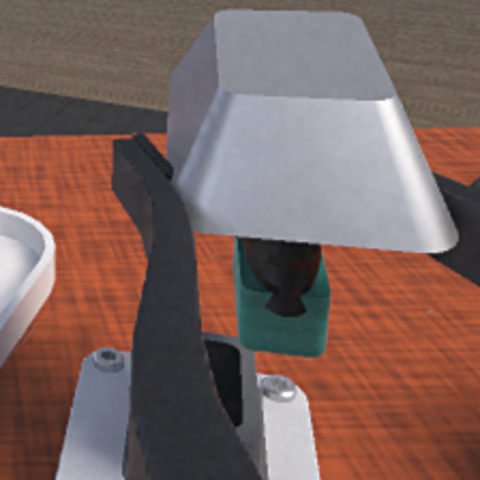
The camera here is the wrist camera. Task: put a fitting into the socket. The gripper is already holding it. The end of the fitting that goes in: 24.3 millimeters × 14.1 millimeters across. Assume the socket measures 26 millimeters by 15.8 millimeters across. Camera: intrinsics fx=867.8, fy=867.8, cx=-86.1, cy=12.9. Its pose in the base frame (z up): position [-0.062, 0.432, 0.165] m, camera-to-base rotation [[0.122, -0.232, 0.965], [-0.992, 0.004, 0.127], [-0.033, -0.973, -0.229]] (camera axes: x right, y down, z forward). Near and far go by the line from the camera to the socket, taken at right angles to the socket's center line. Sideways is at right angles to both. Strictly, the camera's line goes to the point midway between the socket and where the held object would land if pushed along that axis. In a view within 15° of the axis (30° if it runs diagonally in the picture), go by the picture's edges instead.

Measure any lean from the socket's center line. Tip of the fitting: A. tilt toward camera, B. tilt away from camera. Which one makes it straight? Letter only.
A
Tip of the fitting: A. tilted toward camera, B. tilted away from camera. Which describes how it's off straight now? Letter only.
B
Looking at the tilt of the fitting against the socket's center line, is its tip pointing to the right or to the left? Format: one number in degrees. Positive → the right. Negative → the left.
0
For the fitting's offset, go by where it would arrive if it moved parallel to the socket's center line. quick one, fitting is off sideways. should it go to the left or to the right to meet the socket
to the left
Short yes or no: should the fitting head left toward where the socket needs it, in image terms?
Yes
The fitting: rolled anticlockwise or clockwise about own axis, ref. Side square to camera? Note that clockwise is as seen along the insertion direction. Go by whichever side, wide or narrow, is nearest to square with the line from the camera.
Anticlockwise
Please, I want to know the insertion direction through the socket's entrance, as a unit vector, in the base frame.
[0.00, 0.00, -1.00]
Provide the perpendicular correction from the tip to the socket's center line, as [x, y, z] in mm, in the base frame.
[0.8, 13.1, 0.0]
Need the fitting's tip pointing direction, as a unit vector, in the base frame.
[0.13, -0.04, -0.99]
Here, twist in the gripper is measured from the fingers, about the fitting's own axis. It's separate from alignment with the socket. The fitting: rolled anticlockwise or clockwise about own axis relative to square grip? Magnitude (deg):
20 degrees clockwise
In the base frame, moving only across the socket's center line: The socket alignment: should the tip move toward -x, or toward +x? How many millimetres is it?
0.8 mm +x
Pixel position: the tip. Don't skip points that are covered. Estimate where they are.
[275, 310]
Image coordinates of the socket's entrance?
[198, 377]
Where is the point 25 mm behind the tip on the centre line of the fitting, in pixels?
[284, 193]
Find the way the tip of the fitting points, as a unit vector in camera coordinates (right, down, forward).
[0.09, 0.93, 0.35]
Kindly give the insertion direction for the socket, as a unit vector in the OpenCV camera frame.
[0.03, 0.97, 0.23]
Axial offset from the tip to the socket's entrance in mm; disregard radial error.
15.5 mm
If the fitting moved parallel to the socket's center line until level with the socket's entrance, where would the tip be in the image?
[270, 383]
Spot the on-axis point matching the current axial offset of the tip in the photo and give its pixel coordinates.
[201, 305]
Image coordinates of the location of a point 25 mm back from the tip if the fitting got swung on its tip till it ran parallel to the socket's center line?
[284, 184]
